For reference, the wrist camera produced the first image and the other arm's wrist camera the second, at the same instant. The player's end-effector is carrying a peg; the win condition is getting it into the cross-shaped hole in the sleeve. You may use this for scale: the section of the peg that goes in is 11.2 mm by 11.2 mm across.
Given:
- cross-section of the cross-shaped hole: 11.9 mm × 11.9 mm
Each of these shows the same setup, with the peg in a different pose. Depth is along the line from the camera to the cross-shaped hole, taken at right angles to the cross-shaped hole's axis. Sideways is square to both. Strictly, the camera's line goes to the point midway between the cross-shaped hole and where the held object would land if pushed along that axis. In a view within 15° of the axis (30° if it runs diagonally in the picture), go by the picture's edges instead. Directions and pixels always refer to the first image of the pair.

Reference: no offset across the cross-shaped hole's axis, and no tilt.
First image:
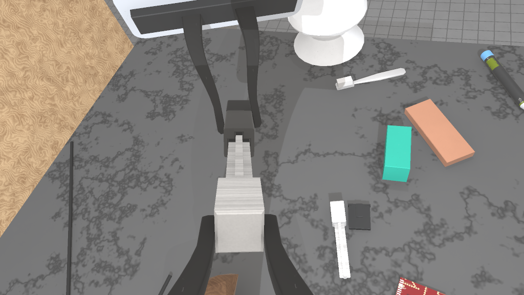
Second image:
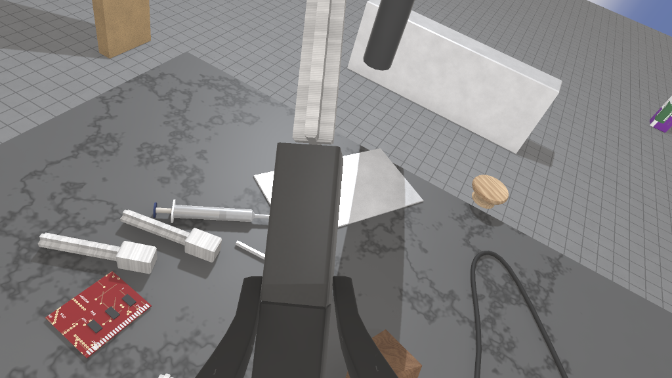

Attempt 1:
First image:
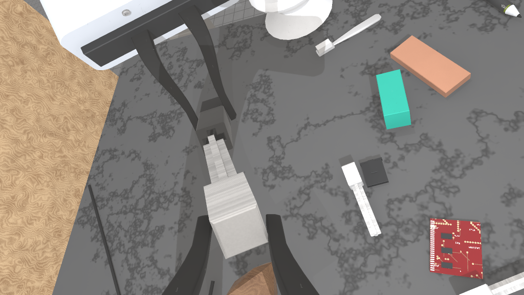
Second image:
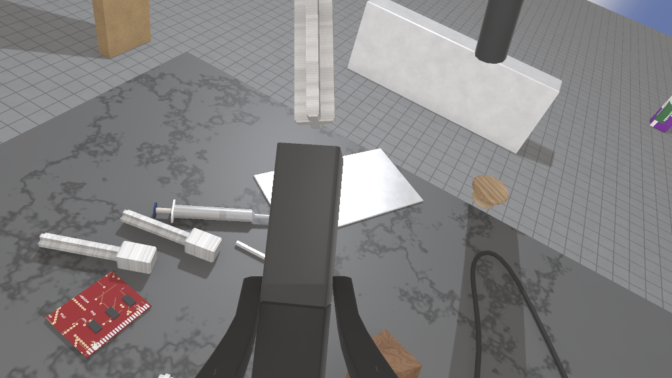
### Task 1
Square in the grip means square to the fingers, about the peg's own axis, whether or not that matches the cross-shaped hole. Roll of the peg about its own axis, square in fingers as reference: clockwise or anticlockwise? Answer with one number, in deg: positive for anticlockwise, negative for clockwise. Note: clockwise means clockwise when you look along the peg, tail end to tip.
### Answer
+18
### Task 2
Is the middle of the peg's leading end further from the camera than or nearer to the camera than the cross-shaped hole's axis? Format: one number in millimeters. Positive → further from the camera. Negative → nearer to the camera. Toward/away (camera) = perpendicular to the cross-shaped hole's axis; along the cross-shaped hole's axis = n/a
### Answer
-0.2

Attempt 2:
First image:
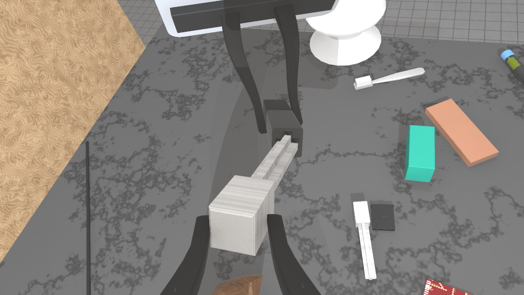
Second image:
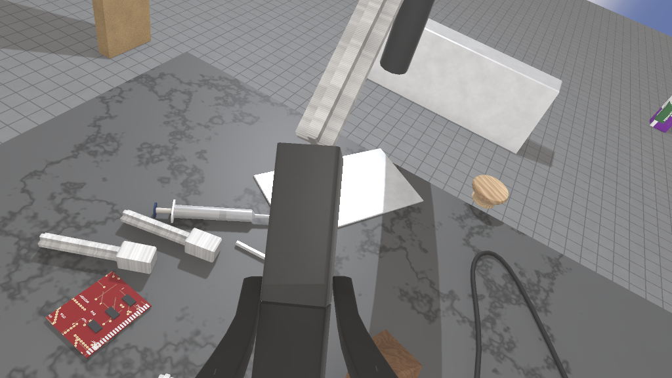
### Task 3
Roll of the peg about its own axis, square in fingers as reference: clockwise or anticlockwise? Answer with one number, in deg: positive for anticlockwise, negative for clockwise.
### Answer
0
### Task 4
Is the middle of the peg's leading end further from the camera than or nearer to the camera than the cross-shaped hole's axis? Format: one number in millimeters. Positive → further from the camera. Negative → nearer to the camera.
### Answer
+0.1

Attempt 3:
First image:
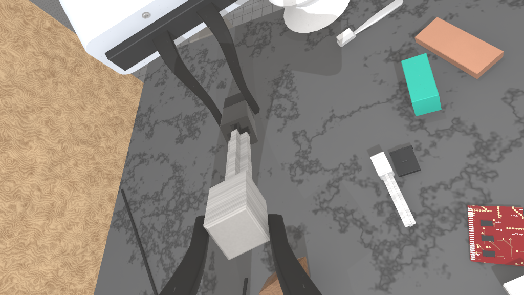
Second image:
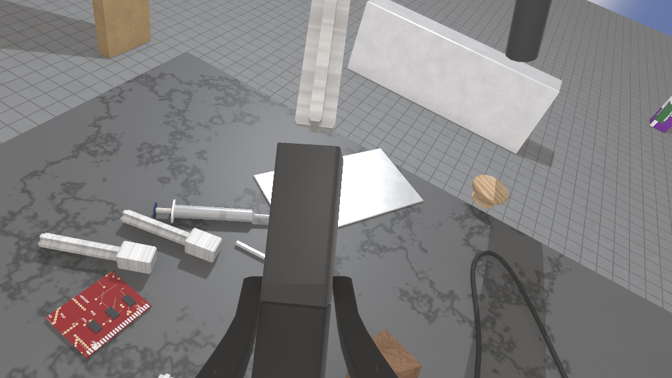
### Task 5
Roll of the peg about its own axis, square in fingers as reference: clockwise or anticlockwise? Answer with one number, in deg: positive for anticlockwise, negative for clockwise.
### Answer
+30
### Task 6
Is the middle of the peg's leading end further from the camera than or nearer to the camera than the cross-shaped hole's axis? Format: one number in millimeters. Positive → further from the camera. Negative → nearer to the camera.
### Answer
+0.1

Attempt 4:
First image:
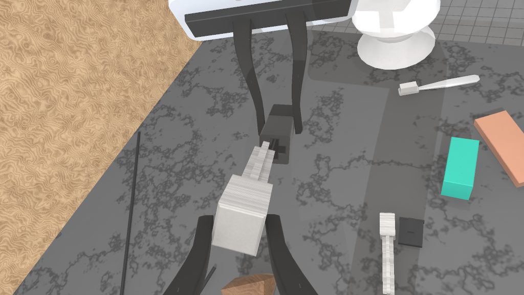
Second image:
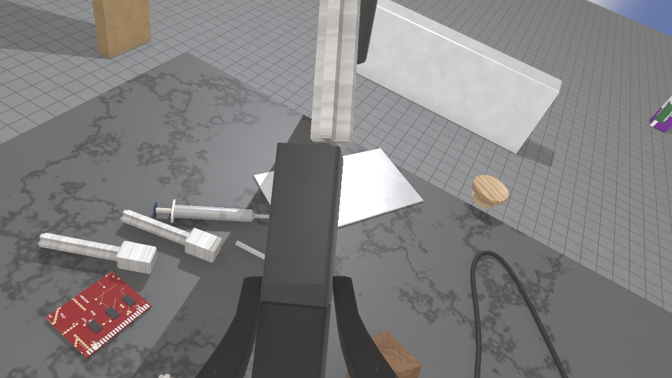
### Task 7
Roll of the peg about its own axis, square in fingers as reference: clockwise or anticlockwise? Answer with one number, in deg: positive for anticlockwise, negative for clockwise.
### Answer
-12

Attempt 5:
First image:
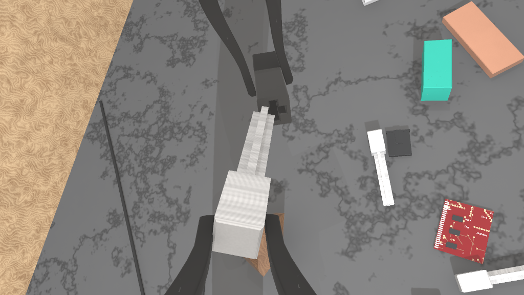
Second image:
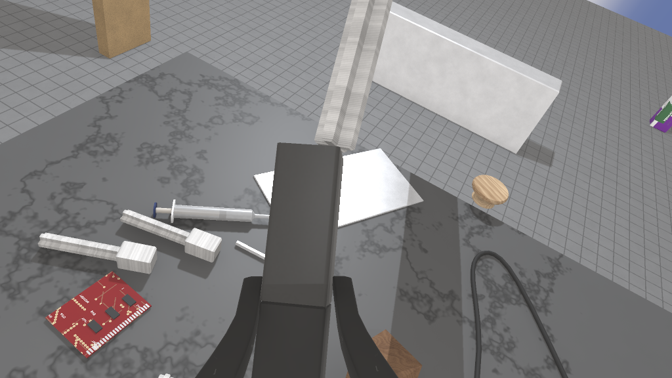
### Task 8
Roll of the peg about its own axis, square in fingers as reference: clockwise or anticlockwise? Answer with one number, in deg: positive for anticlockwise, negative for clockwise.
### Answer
-7
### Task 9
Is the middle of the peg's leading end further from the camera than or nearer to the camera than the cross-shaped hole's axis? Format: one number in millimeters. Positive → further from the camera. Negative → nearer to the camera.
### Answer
+0.5
